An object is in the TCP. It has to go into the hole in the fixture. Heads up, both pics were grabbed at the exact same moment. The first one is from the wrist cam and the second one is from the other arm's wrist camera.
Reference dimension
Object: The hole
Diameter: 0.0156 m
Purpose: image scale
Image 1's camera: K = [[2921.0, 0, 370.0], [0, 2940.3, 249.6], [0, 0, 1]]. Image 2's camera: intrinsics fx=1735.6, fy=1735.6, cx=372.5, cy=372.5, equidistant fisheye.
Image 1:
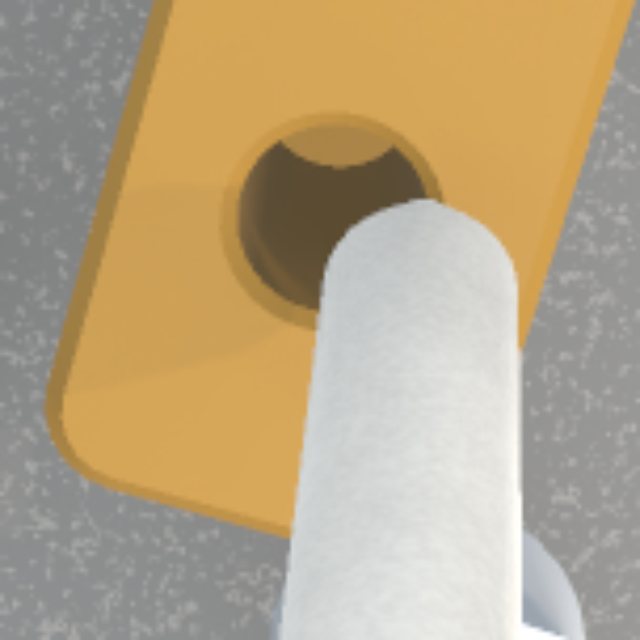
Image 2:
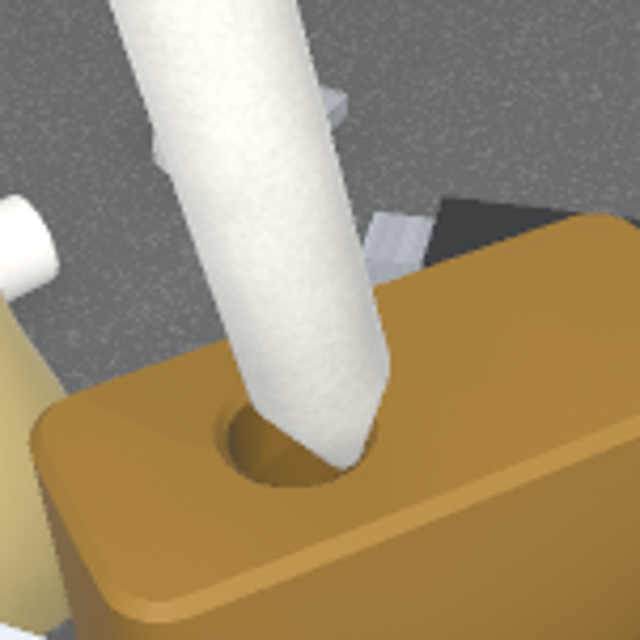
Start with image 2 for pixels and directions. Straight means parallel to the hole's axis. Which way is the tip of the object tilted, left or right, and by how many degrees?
Right, 9 degrees
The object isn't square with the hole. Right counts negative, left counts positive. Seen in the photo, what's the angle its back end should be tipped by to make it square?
-9°
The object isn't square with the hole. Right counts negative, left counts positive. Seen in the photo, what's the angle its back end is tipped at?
9°
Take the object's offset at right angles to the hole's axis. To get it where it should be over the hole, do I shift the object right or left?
left
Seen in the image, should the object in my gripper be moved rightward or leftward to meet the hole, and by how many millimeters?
Leftward, 5.0 mm
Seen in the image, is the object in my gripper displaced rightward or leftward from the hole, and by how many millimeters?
Rightward, 5.0 mm
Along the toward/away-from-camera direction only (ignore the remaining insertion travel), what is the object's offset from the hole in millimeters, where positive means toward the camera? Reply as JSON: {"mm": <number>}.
{"mm": 5.4}
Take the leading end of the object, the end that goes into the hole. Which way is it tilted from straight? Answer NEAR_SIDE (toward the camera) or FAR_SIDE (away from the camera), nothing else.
FAR_SIDE
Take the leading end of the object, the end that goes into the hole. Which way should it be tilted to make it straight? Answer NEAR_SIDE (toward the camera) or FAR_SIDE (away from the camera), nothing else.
NEAR_SIDE
